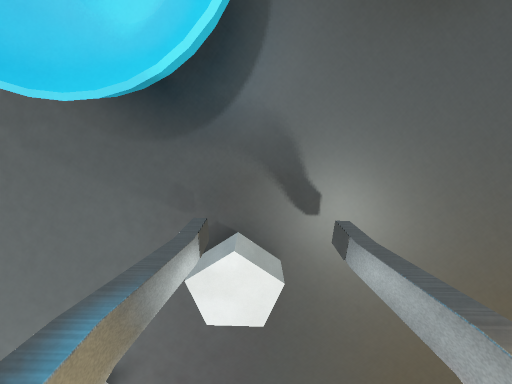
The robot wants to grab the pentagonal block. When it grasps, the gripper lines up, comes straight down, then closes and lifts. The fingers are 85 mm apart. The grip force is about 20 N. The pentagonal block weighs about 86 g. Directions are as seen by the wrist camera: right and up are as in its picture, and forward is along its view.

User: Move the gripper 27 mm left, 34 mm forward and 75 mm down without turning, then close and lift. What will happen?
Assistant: It's held firmly, and lifts cleanly.
